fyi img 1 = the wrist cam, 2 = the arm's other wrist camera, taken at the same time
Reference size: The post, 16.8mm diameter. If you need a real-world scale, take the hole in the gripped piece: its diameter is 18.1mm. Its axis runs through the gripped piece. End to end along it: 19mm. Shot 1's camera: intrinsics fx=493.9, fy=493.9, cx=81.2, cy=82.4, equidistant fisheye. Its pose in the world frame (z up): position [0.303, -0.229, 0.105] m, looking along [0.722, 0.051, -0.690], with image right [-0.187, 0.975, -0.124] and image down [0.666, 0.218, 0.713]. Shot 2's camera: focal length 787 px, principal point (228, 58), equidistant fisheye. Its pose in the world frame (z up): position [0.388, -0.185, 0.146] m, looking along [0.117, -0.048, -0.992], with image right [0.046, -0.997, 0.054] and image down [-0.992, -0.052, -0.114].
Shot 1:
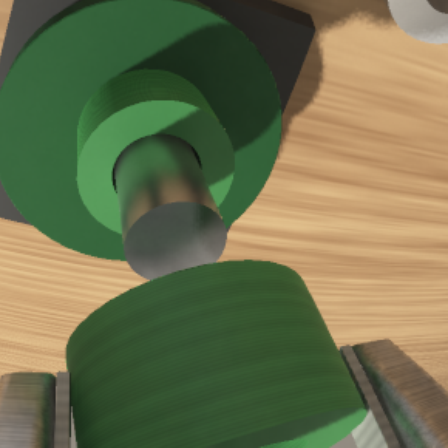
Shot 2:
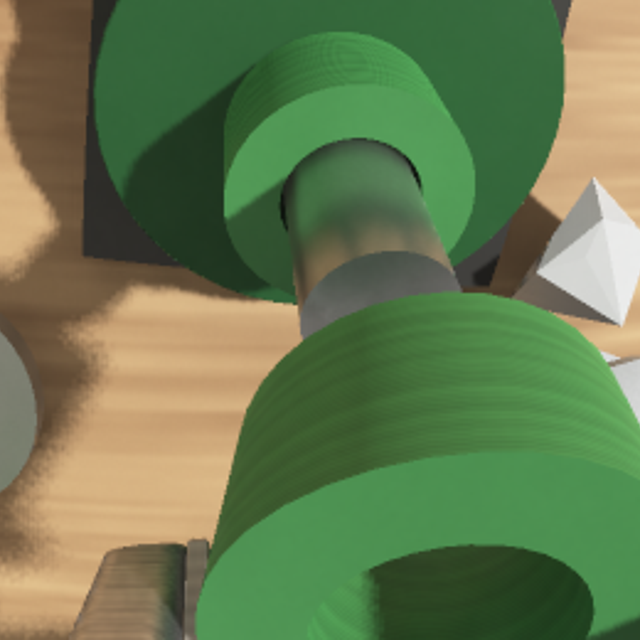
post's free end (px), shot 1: (176, 244)
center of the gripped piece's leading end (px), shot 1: (189, 335)
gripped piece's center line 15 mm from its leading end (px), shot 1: (221, 440)
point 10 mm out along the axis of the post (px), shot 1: (186, 286)
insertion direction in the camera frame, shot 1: [0.00, -0.33, 0.94]
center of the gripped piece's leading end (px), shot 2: (433, 460)
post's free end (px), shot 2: (382, 318)
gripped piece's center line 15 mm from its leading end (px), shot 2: (447, 594)
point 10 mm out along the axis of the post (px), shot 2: (400, 386)
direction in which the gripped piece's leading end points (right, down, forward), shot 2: [0.15, -0.17, 0.97]
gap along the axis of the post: 19.4 mm
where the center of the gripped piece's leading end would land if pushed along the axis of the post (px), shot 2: (394, 315)
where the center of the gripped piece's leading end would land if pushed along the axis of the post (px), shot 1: (168, 245)
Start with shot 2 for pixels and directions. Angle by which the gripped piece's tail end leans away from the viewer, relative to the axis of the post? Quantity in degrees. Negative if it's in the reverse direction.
-13
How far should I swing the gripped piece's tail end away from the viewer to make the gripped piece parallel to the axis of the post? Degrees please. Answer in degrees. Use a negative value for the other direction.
13
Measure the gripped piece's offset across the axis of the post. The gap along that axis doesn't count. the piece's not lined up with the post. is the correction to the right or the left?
to the left
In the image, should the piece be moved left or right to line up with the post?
Left
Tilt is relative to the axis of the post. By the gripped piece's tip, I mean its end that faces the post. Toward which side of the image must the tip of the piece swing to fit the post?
Left
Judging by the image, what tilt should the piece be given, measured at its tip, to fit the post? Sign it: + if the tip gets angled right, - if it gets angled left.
-5°
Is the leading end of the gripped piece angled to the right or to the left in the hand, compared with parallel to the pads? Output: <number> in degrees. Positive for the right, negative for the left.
7
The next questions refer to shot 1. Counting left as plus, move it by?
-1.2 mm
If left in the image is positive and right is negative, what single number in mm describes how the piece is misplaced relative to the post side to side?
+1.2 mm
